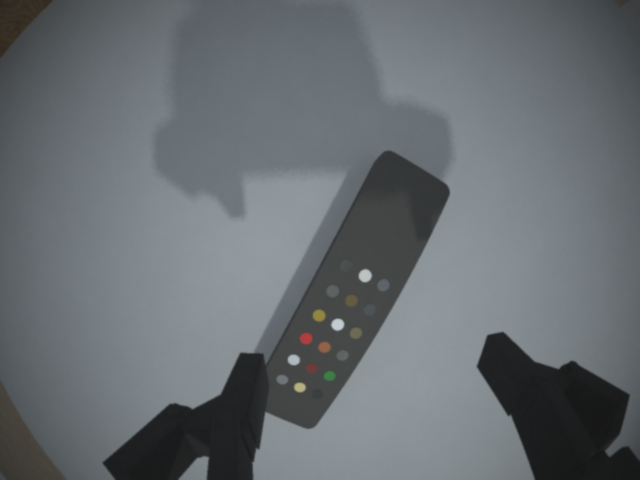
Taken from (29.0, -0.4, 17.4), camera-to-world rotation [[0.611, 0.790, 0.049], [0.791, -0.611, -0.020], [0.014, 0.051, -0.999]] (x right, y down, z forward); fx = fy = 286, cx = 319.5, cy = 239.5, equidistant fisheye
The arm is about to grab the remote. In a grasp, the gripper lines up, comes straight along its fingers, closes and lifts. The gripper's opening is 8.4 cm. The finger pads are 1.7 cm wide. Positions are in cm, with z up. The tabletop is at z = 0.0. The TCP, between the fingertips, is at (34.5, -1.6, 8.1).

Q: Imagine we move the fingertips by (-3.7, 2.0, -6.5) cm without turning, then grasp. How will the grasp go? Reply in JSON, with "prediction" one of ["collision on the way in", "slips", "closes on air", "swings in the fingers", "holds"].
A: {"prediction": "collision on the way in"}

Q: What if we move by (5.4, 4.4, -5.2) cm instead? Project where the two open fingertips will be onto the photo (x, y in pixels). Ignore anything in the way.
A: (405, 346) and (520, 327)

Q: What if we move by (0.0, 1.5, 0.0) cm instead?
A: (297, 349) and (506, 327)

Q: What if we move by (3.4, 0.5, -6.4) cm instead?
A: (327, 354) and (457, 341)

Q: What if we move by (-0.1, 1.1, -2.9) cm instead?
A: (293, 325) and (466, 312)

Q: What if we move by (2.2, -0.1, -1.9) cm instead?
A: (304, 385) and (477, 365)

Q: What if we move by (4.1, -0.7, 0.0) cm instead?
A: (320, 443) and (499, 413)

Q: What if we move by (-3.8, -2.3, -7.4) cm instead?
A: (220, 285) and (357, 282)
